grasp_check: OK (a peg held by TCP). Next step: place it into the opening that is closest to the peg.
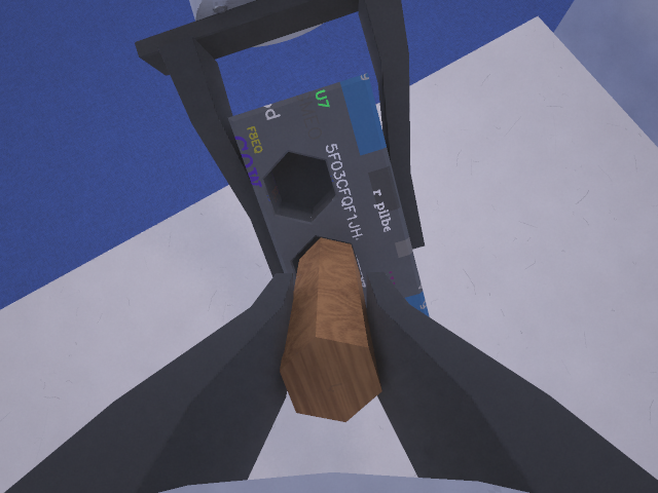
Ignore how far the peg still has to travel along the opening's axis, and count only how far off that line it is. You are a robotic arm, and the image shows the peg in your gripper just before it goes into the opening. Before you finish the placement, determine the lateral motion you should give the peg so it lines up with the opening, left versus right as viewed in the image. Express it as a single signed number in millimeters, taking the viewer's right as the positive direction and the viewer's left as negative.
-1.2 mm
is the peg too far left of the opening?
no
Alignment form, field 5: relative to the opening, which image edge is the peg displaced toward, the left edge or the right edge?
Right edge
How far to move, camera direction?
2.3 mm away from the camera.
